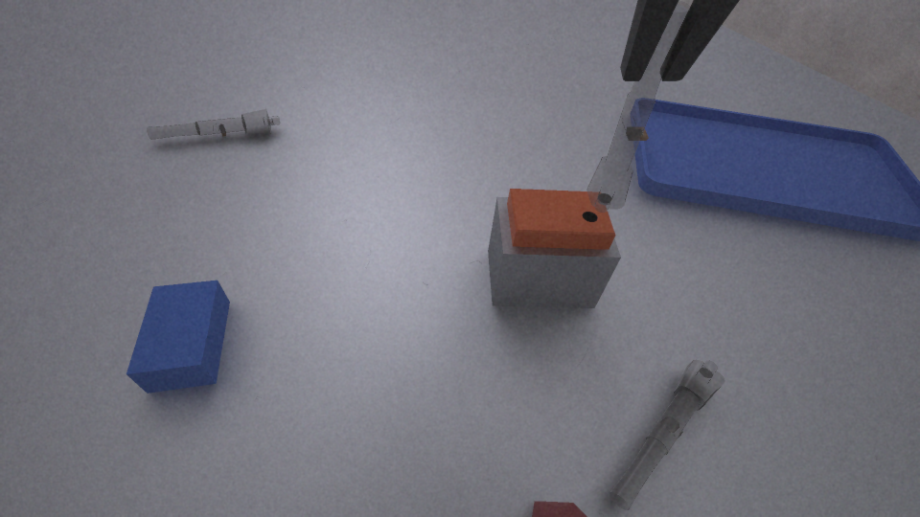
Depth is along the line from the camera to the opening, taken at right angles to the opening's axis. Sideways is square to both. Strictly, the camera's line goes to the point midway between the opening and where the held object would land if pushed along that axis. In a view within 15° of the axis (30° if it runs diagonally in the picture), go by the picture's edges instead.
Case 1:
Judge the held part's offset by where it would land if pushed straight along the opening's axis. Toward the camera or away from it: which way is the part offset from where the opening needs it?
Toward
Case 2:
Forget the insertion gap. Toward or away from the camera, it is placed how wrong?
Too much toward the camera
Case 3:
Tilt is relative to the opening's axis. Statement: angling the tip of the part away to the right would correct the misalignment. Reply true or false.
false
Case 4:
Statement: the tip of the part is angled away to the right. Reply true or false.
true
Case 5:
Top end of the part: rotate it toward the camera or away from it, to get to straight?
Away
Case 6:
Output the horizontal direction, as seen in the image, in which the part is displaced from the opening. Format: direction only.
right
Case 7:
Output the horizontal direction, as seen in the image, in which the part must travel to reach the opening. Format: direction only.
left
